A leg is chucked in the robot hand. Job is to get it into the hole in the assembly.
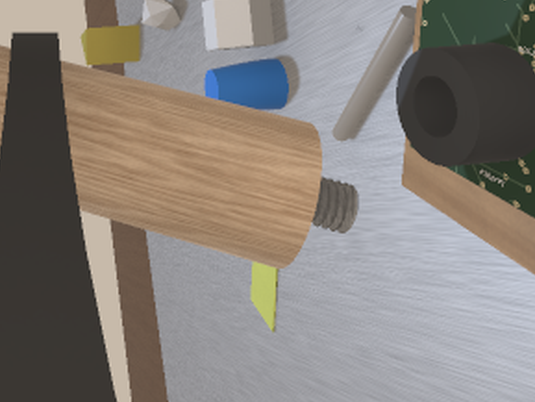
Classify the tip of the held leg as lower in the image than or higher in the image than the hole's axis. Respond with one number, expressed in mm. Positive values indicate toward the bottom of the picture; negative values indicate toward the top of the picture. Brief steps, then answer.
Leading end at (347, 209), hole at (434, 106)
Gap along the axis ≈ 12.6 mm
Pushed straight in, it lands at (408, 203)
Its miss has a component of 94.3 px toward the bottom of the picture
Scale that way ≈ 5.41 px/mm
Offset = 94.3 / 5.41 = 17.4 mm
Answer: 17.4
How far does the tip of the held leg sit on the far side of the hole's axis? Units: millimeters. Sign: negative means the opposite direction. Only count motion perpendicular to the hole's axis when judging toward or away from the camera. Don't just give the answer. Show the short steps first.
Leading end at (347, 209), hole at (434, 106)
Gap along the axis ≈ 12.6 mm
Pushed straight in, it lands at (408, 203)
Its miss has a component of 46.6 px further from the camera
Scale that way ≈ 3.39 px/mm
Offset = 46.6 / 3.39 = 13.7 mm
Answer: 13.7
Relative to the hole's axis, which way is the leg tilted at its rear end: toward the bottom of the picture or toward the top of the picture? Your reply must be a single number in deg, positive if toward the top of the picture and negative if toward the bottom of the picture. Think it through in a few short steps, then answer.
Leading end at (347, 209)
50 mm back along its center line: (100, 141)
If it were straight, that would be at (97, 234)
The difference has a component of 91.7 px toward the top of the picture
At about 5.21 px/mm, that's 91.7 / 5.21 = 17.6 mm
Its rear end leans asin(17.6 / 50) = 21° that way, so its leading end points toward the bottom of the picture
Answer: 21
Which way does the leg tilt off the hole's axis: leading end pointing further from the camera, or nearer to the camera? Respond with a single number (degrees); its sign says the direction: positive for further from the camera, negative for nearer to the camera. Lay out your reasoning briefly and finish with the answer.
If it were straight, the leg would be seen about 61° from end-on
It's seen about 68° from end-on
Its rear end leans 68 - 61 = 7° further from the camera, so its leading end points nearer to the camera
Answer: -7
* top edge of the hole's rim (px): (427, 76)
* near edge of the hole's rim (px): (455, 102)
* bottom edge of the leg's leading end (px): (343, 233)
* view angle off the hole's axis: 54°
